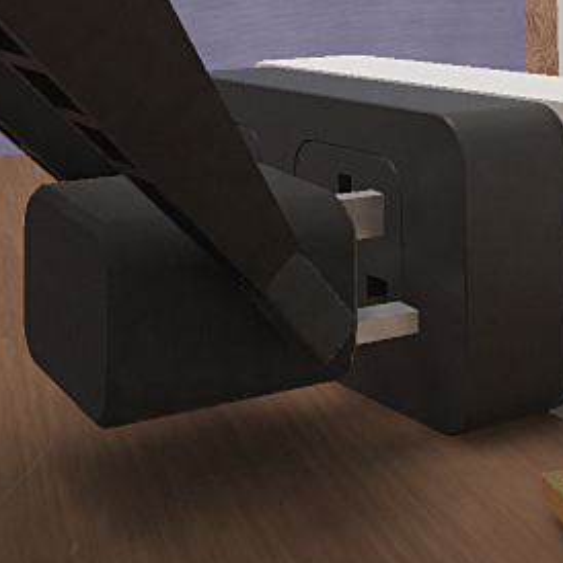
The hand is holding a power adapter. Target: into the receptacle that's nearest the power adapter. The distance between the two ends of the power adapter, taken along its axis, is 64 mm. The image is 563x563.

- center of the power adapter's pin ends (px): (379, 250)
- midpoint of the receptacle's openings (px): (345, 232)
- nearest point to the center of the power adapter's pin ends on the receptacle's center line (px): (328, 235)
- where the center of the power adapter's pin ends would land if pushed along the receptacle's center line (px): (396, 248)

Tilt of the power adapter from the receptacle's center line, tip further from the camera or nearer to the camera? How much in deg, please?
nearer, 2.1 degrees

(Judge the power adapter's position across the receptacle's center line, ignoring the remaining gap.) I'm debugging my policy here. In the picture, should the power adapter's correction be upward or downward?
Upward

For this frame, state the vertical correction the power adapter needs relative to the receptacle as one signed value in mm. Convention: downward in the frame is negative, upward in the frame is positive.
+4.6 mm

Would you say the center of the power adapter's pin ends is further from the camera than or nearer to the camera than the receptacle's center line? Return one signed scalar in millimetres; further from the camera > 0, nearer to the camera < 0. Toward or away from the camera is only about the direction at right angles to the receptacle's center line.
-17.5

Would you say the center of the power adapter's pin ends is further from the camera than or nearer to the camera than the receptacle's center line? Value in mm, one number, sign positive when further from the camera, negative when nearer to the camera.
-17.5
